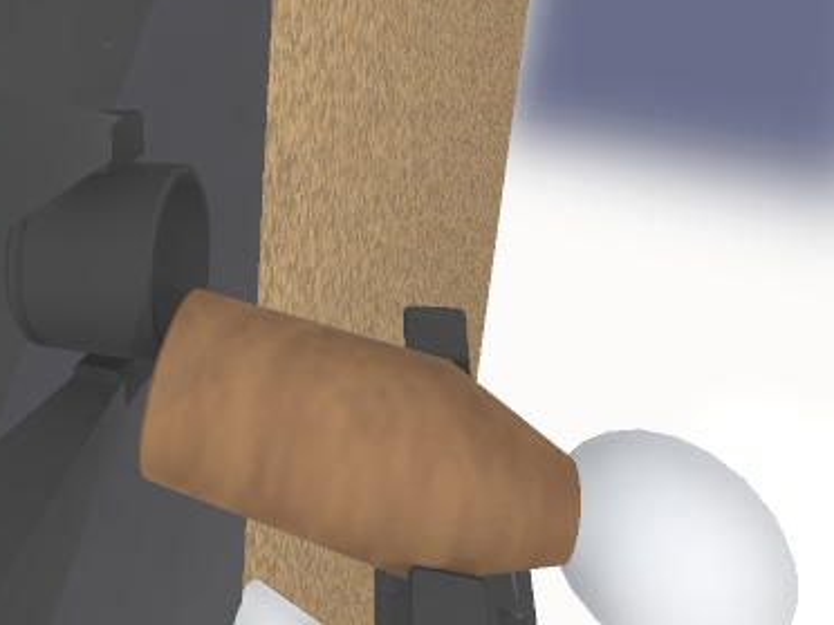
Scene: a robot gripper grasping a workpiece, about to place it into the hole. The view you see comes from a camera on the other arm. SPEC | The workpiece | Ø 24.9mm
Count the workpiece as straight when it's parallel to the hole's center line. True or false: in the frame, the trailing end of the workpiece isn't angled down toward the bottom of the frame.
False
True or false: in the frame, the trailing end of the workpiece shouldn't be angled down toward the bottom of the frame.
True
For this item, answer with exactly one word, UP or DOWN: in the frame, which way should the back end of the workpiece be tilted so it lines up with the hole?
UP
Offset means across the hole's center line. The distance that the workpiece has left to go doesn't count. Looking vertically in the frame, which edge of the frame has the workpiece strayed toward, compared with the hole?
The bottom edge
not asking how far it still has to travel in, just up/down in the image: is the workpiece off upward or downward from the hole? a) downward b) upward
a
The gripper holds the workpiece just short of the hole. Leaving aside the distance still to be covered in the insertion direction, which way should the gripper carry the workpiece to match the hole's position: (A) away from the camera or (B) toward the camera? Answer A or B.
A
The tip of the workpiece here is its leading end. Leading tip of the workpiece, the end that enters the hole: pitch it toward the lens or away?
Away
